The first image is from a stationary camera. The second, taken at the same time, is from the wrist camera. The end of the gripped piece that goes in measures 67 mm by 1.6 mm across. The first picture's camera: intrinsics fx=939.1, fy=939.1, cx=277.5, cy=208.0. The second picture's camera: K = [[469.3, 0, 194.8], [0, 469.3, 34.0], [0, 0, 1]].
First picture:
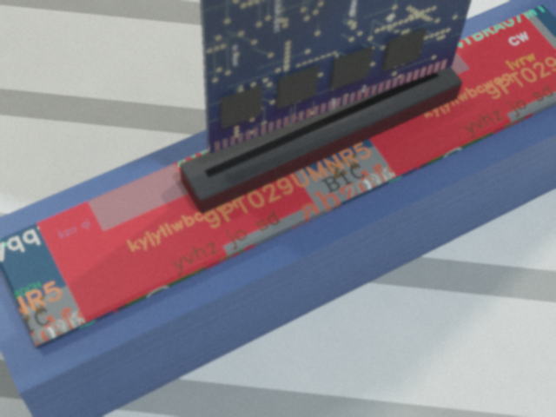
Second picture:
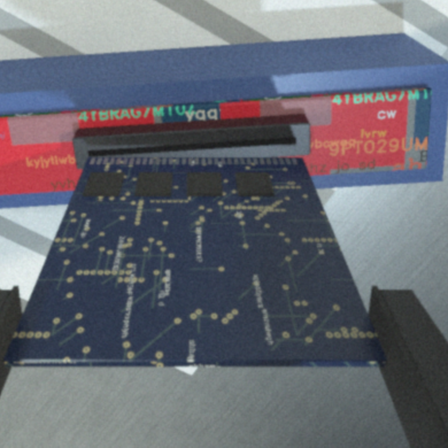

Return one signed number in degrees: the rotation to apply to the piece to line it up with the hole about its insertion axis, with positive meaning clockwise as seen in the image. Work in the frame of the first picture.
-4
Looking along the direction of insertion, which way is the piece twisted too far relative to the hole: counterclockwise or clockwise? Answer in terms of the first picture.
clockwise
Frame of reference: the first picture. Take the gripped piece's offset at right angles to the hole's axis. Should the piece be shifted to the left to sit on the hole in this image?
Yes
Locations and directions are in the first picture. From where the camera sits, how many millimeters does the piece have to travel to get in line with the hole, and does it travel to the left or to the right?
1.3 mm, to the left
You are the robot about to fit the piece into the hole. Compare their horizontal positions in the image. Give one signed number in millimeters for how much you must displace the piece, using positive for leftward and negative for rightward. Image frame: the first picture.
+1.3 mm
